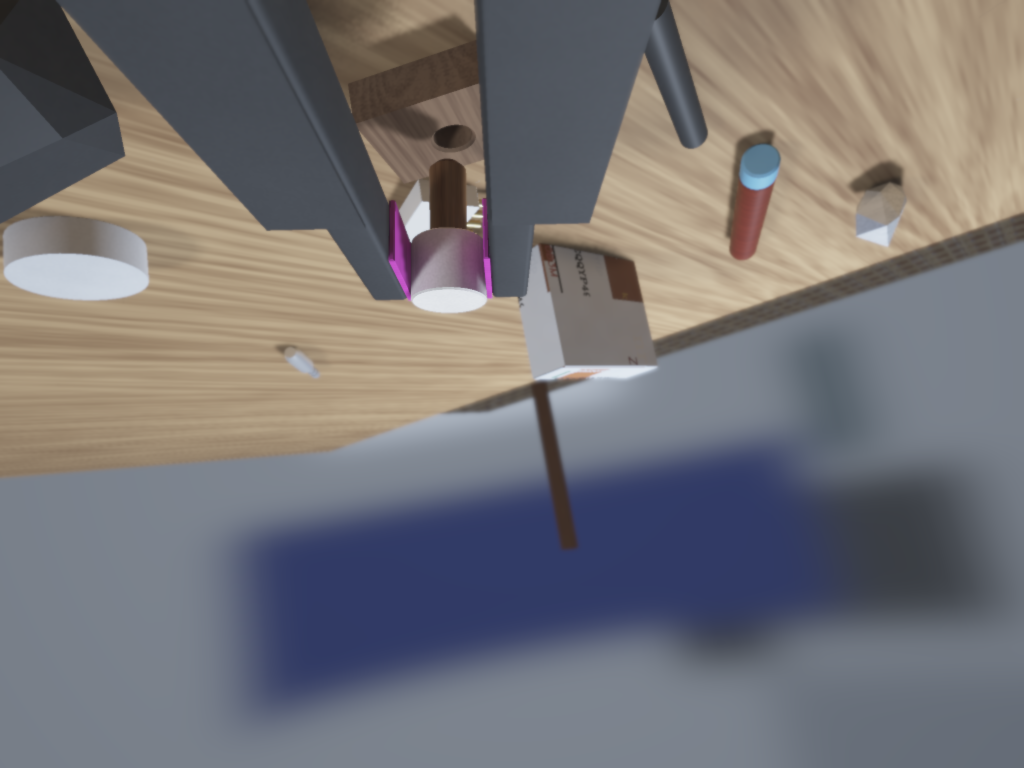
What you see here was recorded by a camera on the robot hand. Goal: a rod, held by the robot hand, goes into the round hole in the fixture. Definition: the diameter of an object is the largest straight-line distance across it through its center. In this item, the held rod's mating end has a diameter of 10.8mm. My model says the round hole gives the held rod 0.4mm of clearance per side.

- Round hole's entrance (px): (453, 139)
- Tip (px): (447, 165)
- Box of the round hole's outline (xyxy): [433, 126, 472, 150]
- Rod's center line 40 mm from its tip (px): (449, 295)
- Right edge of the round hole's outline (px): (472, 136)
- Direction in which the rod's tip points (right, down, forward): [-0.03, -0.98, 0.18]
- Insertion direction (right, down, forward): [-0.17, -0.97, 0.18]
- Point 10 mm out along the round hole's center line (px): (458, 169)
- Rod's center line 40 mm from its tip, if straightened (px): (469, 293)
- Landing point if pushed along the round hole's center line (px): (443, 140)
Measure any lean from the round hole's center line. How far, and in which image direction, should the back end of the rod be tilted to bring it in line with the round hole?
8° to the right
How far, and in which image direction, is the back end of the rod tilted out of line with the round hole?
8° to the left
